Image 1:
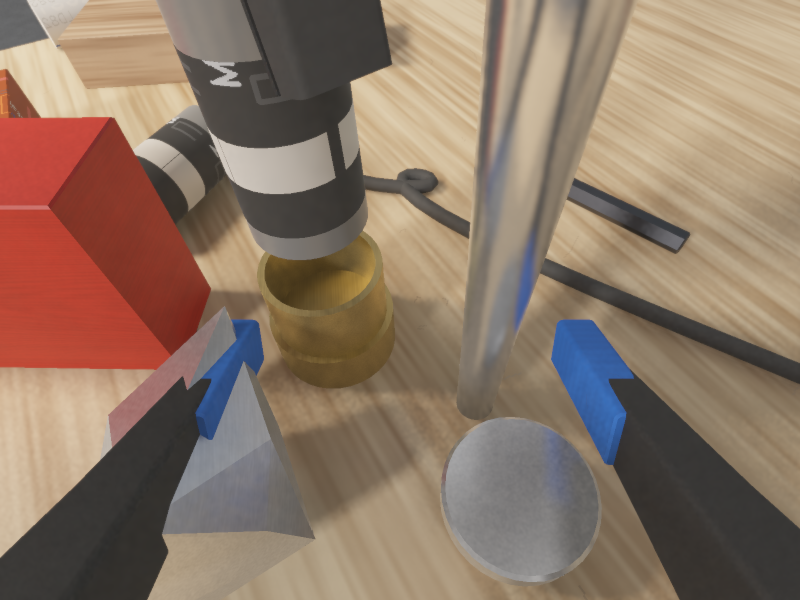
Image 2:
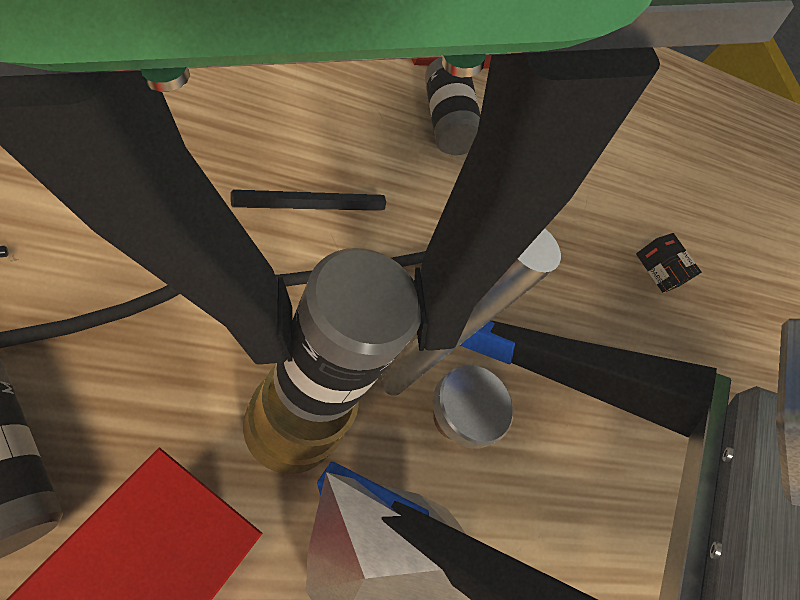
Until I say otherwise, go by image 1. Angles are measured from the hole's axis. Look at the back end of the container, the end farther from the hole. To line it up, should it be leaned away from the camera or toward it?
Toward it
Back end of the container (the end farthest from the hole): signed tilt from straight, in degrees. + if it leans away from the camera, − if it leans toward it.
2°
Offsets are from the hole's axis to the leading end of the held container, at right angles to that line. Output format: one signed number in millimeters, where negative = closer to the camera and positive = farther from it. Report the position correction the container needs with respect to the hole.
-2
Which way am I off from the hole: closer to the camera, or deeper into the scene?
Deeper into the scene.
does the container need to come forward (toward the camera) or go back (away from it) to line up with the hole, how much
forward, 2 mm
